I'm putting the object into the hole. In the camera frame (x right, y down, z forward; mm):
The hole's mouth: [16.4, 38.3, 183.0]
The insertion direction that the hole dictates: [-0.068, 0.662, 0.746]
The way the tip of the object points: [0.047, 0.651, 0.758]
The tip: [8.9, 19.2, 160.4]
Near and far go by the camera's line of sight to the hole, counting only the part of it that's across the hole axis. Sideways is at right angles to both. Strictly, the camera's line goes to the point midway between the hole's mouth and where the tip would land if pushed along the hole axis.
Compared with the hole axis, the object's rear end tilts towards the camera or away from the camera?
Towards
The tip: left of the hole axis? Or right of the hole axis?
Left
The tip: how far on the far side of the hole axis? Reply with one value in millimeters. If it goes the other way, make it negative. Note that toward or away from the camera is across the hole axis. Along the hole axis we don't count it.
-3.0
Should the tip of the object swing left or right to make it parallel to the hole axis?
Left
